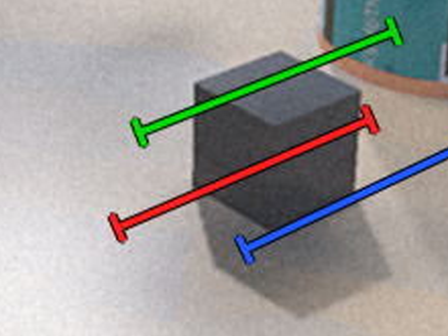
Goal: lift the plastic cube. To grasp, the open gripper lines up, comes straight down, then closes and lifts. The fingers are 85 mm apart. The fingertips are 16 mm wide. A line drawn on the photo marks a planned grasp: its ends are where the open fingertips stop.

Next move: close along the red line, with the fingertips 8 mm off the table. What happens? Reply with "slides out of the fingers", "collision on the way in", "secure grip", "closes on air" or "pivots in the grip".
secure grip
